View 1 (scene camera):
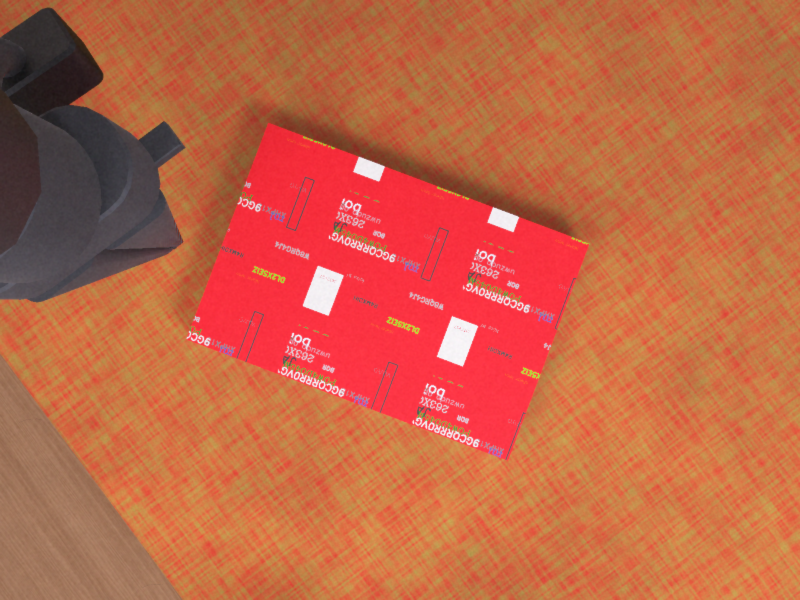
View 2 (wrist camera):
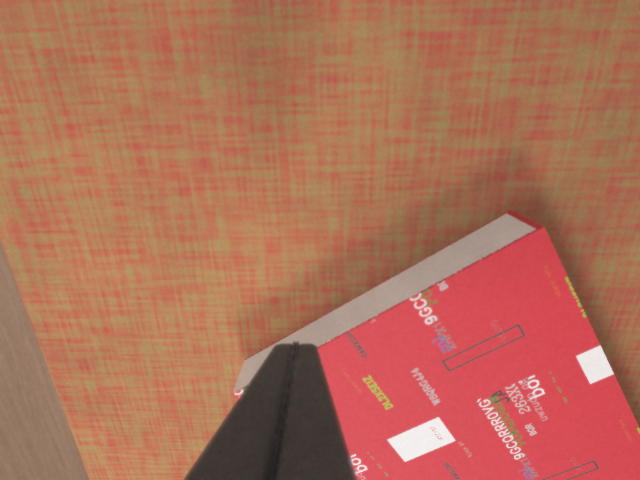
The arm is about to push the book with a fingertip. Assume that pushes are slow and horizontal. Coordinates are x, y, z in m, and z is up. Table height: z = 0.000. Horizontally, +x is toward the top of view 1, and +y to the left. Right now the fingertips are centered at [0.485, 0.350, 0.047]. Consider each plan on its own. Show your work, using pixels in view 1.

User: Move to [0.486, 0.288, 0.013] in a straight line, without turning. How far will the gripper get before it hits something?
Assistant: Path of the gripper's tip: [171, 242] to [300, 244]
Height above the table: 0.047 m to 0.013 m
After 0.056 m, a finger hits the book at [270, 238].
Answer: About 0.056 m

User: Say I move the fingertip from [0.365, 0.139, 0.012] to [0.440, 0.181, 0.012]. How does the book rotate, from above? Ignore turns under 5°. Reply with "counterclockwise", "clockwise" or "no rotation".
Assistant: Center of mass: [388, 291]
Path: [566, 461] to [490, 326]
Looking along the push, its line passes 0.040 m right of the center of mass.
Pushing on the right turns it counterclockwise.
Answer: counterclockwise

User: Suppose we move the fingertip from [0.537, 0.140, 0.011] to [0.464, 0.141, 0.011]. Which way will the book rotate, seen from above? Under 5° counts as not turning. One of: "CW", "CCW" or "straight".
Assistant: Center of mass: [388, 291]
Path: [563, 155] to [562, 285]
Looking along the push, its line passes 0.098 m left of the center of mass.
Pushing on the left turns it clockwise.
Answer: CW

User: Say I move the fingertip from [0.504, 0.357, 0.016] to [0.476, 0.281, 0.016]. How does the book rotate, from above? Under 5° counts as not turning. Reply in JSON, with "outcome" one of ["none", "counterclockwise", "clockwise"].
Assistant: Center of mass: [388, 291]
Path: [175, 211] to [311, 262]
The line of the push goes through the center of mass.
That leaves almost no lever to turn it.
Answer: {"outcome": "none"}

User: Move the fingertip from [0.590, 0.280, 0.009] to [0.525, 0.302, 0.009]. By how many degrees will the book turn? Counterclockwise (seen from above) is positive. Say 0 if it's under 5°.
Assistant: Center of mass: [388, 291]
Path: [315, 61] to [275, 175]
Looking along the push, its line passes 0.081 m right of the center of mass.
Pushing on the right turns it counterclockwise.
Answer: 13

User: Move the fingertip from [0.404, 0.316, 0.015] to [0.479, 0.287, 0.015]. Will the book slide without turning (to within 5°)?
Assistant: Center of mass: [388, 291]
Path: [249, 392] to [301, 256]
Looking along the push, its line passes 0.052 m left of the center of mass.
Pushing on the left turns it clockwise.
Answer: No

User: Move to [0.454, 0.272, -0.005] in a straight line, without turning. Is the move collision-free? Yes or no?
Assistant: Path of the gripper's tip: [171, 242] to [332, 303]
Height above the table: 0.047 m to -0.005 m
After 0.050 m, a finger hits the book at [253, 269].
Answer: No

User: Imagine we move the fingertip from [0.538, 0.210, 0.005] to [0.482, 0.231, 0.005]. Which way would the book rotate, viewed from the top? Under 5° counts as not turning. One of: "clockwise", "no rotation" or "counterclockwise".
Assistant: Center of mass: [388, 291]
Path: [439, 155] to [402, 252]
The line of the push goes through the center of mass.
That leaves almost no lever to turn it.
Answer: no rotation
